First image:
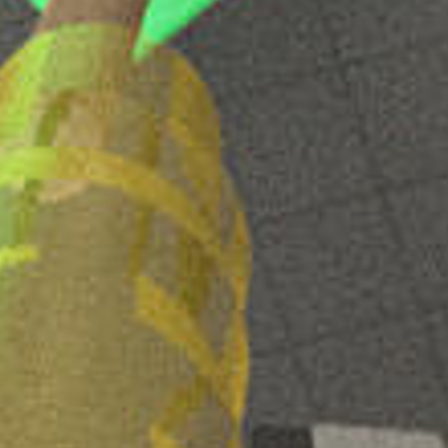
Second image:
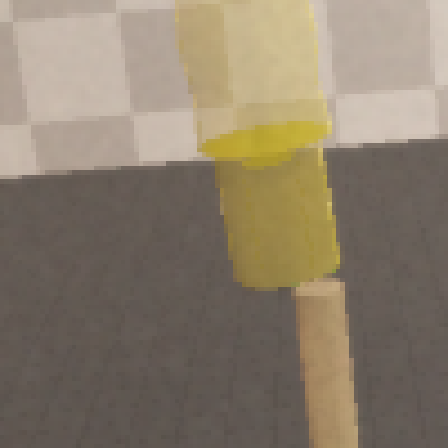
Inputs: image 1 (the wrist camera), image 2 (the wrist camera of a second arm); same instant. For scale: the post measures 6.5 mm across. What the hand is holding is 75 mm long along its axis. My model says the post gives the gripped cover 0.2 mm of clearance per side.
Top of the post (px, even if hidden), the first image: (45, 147)
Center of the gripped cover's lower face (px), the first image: (98, 140)
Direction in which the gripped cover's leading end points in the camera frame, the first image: [0.06, -0.19, 0.98]
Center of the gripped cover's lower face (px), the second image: (288, 271)
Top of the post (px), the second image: (318, 287)
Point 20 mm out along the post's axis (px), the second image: (302, 137)
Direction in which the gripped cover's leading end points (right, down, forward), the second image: [0.13, 0.93, 0.34]
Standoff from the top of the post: 2.7 mm
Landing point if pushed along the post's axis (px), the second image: (290, 291)
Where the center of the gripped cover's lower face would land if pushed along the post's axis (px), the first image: (103, 123)
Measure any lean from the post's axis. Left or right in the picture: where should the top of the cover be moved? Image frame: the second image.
Right
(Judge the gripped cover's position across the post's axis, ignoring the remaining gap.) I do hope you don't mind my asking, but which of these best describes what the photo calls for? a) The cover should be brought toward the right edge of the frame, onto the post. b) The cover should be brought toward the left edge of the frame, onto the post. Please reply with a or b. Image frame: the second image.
a
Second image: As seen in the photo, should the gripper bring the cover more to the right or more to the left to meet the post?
It should bring it more to the right.
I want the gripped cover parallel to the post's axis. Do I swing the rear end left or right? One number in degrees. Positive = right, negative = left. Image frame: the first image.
-2.3
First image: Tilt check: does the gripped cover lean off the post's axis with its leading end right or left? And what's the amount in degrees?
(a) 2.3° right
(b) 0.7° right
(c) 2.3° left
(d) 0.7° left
c
